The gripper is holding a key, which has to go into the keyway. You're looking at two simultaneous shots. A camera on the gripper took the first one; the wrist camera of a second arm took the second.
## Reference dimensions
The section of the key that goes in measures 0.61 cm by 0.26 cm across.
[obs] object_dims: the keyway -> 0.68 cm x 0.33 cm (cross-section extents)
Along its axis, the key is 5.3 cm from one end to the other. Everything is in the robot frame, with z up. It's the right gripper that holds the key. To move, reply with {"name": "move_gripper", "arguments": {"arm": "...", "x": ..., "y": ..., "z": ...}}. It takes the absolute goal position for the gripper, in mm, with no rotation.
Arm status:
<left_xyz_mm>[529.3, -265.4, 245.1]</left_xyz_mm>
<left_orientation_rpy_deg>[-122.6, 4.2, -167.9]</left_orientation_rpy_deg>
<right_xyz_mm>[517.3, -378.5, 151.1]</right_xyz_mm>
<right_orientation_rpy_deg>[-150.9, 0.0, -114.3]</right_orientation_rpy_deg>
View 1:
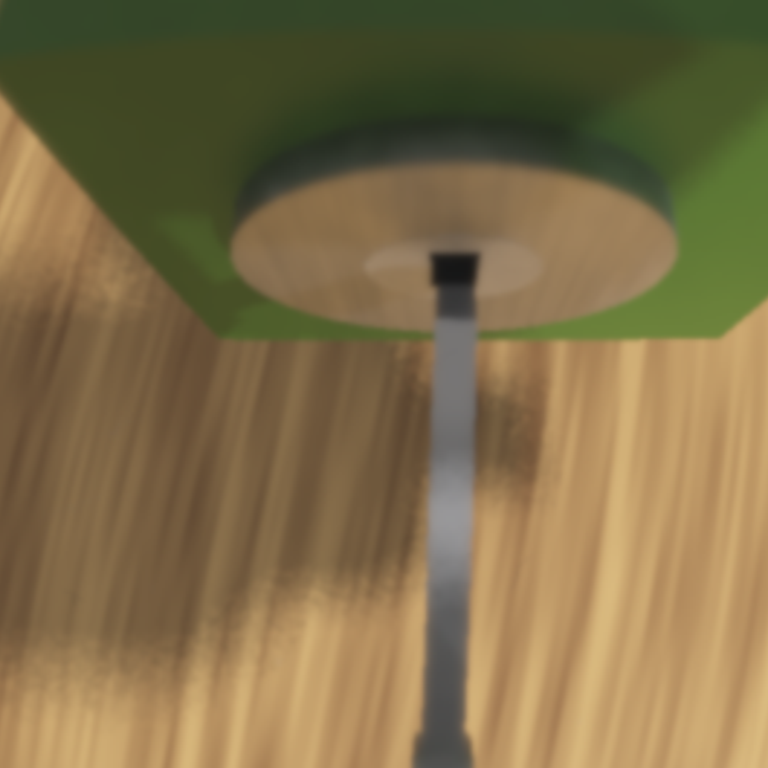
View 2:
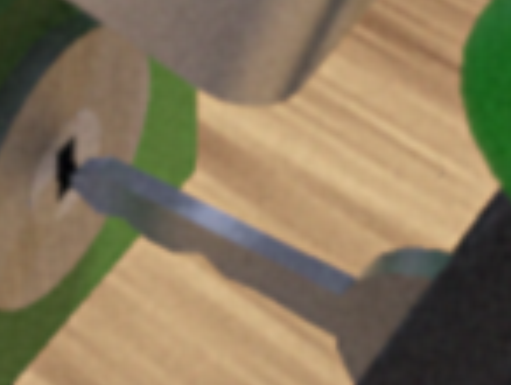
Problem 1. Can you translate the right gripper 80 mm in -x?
{"name": "move_gripper", "arguments": {"arm": "right", "x": 437.3, "y": -378.5, "z": 151.1}}
